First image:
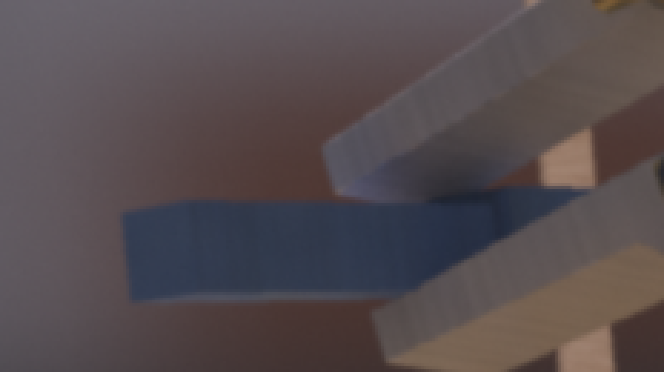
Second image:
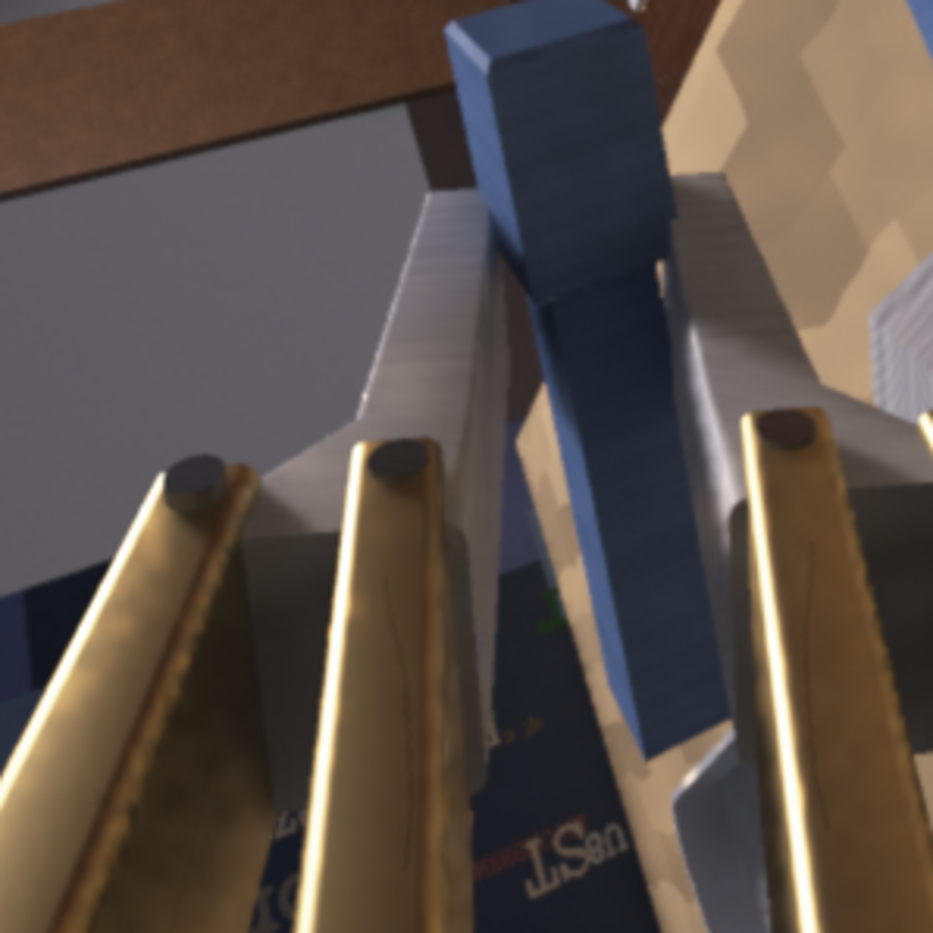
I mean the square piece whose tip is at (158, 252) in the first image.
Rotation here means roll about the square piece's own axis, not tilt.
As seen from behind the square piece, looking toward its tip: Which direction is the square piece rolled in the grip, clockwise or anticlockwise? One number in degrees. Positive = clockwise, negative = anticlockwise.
-18
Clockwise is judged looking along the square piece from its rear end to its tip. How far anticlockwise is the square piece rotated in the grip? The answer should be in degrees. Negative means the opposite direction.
18
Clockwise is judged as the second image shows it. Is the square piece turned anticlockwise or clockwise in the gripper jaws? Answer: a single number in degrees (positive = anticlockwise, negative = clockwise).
18
